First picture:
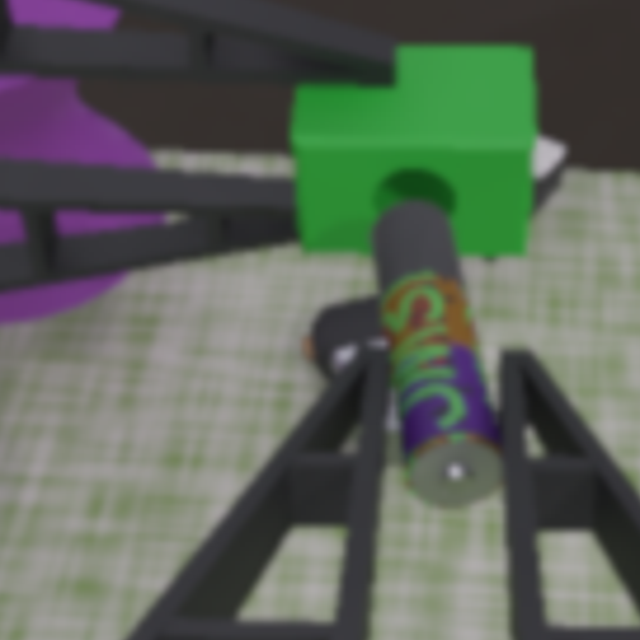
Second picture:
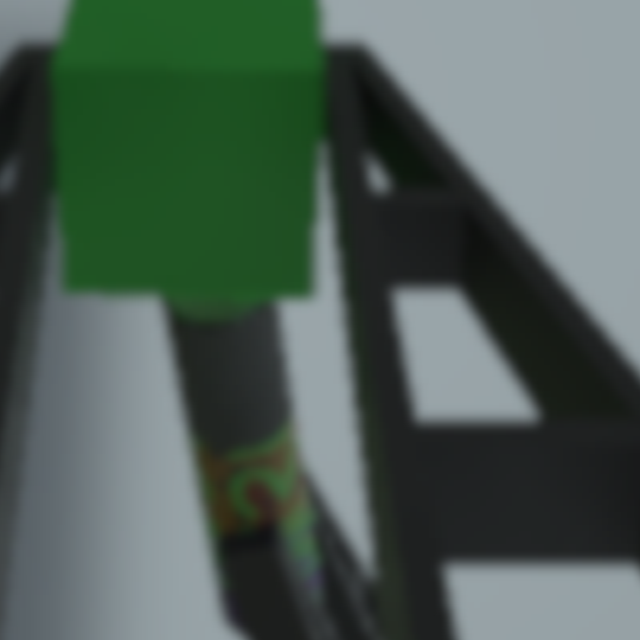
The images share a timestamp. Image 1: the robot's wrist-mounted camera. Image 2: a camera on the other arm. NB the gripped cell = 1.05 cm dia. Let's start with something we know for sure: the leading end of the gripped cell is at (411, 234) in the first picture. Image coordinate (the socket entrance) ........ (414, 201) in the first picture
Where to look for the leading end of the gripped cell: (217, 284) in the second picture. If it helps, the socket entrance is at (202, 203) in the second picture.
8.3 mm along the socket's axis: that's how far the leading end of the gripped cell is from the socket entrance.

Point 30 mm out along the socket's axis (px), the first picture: (408, 367)
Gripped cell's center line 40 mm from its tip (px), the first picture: (451, 448)
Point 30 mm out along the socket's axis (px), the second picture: (201, 474)
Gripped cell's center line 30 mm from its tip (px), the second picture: (255, 512)
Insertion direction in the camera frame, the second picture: [0.00, -0.88, -0.48]
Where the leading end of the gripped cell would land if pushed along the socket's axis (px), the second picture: (218, 205)
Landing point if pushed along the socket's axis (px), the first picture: (412, 192)
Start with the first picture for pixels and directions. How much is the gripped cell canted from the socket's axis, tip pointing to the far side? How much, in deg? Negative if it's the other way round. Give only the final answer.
+8
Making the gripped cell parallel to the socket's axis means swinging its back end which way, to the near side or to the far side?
Far side
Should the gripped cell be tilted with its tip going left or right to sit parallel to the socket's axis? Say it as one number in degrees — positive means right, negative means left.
+7
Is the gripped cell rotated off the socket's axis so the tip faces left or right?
Left
